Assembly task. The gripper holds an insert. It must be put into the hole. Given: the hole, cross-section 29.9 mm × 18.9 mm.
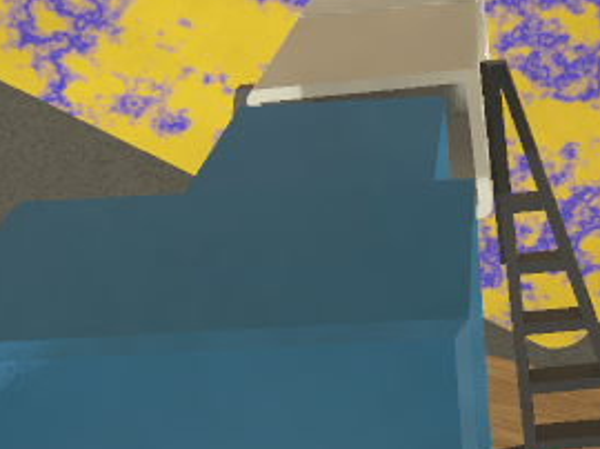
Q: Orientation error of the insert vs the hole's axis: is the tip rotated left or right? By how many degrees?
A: 0 degrees

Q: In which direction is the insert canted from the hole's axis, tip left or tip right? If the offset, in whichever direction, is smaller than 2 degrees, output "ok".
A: ok

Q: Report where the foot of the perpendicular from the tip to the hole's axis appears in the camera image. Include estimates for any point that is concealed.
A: [364, 178]

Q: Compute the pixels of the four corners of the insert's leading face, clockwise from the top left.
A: [250, 112], [436, 102], [443, 203], [262, 212]

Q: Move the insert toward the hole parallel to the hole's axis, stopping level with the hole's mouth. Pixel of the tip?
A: [356, 135]

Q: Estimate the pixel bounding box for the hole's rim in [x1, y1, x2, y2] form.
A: [260, 82, 479, 225]

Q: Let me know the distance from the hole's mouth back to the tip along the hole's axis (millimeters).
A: 12 mm

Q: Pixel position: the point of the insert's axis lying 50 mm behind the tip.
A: [305, 291]

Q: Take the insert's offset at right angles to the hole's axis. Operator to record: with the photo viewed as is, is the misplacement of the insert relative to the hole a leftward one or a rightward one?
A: Leftward

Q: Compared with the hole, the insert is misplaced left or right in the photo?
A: Left

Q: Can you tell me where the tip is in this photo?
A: [348, 158]

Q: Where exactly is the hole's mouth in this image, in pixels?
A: [371, 154]

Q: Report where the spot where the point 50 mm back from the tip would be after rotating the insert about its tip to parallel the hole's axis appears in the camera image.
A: [305, 291]

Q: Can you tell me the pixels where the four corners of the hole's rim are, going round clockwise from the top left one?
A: [260, 102], [465, 82], [479, 205], [279, 225]

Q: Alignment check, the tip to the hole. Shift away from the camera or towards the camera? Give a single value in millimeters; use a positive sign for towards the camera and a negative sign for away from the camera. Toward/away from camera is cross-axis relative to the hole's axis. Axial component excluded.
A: -2

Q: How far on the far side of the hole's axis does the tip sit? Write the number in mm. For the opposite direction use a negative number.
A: -2

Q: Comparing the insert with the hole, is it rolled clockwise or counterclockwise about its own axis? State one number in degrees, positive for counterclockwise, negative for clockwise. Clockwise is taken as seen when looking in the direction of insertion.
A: -3

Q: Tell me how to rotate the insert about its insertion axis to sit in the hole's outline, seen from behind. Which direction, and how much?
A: Counterclockwise, 3 degrees

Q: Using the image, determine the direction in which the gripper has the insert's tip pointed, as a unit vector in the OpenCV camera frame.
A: [-0.01, -0.34, 0.94]
